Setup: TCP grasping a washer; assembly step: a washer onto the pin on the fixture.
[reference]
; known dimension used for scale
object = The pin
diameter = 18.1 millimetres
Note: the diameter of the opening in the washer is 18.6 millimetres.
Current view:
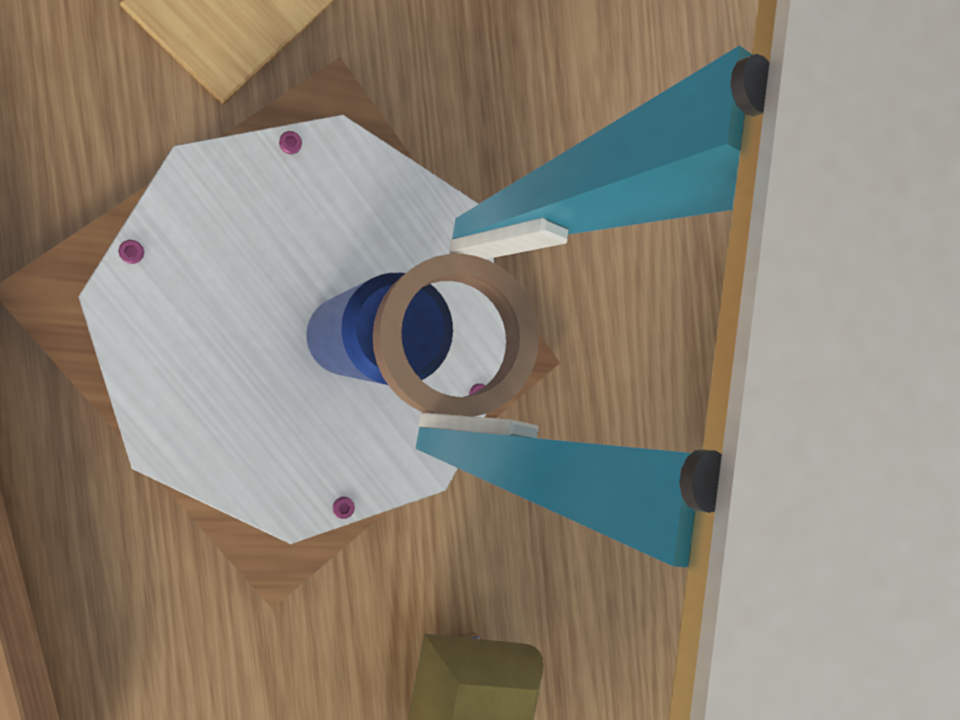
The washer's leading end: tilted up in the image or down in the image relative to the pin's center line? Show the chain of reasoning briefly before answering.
Leading end at (450, 339)
10 mm back along its center line: (469, 332)
If it were straight, that would be at (469, 338)
The difference has a component of 6.1 px up in the image
At about 6.87 px/mm, that's 6.1 / 6.87 = 0.9 mm
Its rear end leans asin(0.9 / 10) = 5° that way, so its leading end points down in the image
=> Down
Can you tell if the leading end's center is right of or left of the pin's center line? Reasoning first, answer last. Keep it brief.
Leading end at (450, 339), pin at (401, 328)
Gap along the axis ≈ 1.2 mm
Pushed straight on, it lands at (448, 339)
Its miss has a component of 47.1 px right
Scale that way ≈ 6.17 px/mm
Offset = 47.1 / 6.17 = 7.6 mm
=> Right
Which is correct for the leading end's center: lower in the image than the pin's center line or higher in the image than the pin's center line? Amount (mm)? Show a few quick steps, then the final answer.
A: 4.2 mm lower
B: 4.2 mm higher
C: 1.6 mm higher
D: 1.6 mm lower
Leading end at (450, 339), pin at (401, 328)
Gap along the axis ≈ 1.2 mm
Pushed straight on, it lands at (448, 339)
Its miss has a component of 10.3 px down in the image
Scale that way ≈ 6.34 px/mm
Offset = 10.3 / 6.34 = 1.6 mm
=> D
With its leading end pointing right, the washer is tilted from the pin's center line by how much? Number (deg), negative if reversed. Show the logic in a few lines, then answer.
Leading end at (450, 339)
10 mm back along its center line: (469, 332)
If it were straight, that would be at (469, 338)
The difference has a component of 0.1 px left
At about 6.56 px/mm, that's 0.1 / 6.56 = 0.0 mm
Its rear end leans asin(0.0 / 10) = 0° that way
=> 0
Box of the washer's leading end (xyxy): [372, 261, 523, 417]
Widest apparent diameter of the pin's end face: 90 px
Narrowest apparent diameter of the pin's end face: 87 px
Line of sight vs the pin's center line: 12 degrees
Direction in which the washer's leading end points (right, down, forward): [-0.31, 0.08, 0.95]
